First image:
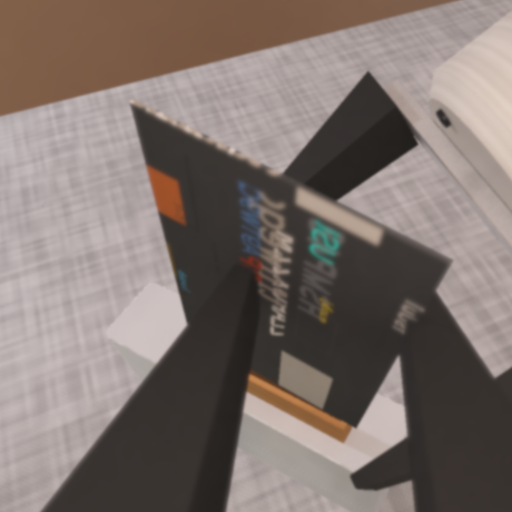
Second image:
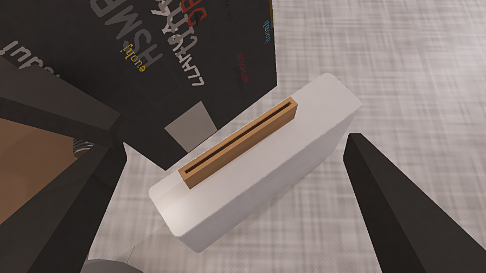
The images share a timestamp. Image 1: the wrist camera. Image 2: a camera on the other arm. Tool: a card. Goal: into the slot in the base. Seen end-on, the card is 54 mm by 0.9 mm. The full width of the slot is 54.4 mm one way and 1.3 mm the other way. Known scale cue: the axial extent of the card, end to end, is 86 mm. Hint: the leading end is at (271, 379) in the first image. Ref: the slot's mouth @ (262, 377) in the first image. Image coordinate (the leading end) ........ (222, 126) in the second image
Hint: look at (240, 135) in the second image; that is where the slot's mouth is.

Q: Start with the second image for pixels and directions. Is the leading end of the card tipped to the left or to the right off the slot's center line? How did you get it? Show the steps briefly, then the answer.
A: Leading end at (222, 126)
50 mm back along its center line: (180, 42)
If it were straight, that would be at (206, 25)
The difference has a component of 27.7 px to the left
At about 4.27 px/mm, that's 27.7 / 4.27 = 6.5 mm
Its top leans asin(6.5 / 50) = 7° that way, so its leading end points to the right
=> right
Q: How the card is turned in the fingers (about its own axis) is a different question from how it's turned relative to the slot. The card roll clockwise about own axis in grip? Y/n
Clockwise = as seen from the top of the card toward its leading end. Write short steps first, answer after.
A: Across its leading end, its midline runs from (168, 167) to (273, 87)
Square in the fingers, that would run from (191, 187) to (249, 72)
So it's rolled about 28° clockwise
=> yes
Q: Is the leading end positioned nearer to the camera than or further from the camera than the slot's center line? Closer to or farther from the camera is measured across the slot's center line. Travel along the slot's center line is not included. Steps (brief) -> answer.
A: The second image: leading end at (222, 126), slot at (240, 135)
The first image: leading end at (271, 379), slot at (262, 377)
Let g be the gap along the axis, d the offset away from the second image's camera, and s the offset to the right in the second image
s ≈ -7.0 mm
In the second image it looks 3.8 mm out along the axis: 0.45 g + 0.89 d + 0.05 s = 3.8
In the first image it looks -1.4 mm out along the axis: 0.43 g - 0.18 d + 0.89 s = -1.4
Solving: g = 10.9 mm, d = -0.8 mm
=> nearer
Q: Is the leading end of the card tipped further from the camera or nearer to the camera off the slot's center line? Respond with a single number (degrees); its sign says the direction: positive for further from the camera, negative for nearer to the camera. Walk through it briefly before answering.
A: Leading end at (222, 126)
50 mm back along its center line: (180, 42)
If it were straight, that would be at (206, 25)
The difference has a component of 12.7 px nearer to the camera
At about 3.16 px/mm, that's 12.7 / 3.16 = 4.0 mm
Its top leans asin(4.0 / 50) = 5° that way, so its leading end points further from the camera
=> 5
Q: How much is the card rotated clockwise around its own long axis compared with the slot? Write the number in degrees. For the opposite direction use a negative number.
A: -1
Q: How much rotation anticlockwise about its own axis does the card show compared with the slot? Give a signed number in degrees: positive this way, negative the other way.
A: 1
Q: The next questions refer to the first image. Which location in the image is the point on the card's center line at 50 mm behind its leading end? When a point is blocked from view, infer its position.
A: (277, 294)
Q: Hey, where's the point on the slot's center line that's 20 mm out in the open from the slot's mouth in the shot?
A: (253, 346)
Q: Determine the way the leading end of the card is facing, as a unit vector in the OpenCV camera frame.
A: [-0.14, 0.50, 0.85]
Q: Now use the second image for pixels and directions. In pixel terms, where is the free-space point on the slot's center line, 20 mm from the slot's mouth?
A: (239, 110)
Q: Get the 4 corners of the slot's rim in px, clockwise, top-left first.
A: (186, 169), (288, 102), (290, 104), (188, 172)
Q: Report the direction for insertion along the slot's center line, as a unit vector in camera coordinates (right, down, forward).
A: [0.01, 0.44, 0.90]
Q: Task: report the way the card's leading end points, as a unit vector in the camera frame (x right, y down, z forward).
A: [0.13, 0.35, 0.93]
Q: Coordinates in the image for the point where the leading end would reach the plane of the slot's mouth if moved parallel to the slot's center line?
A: (224, 139)
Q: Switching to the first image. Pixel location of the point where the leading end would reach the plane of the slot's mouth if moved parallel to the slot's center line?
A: (275, 395)
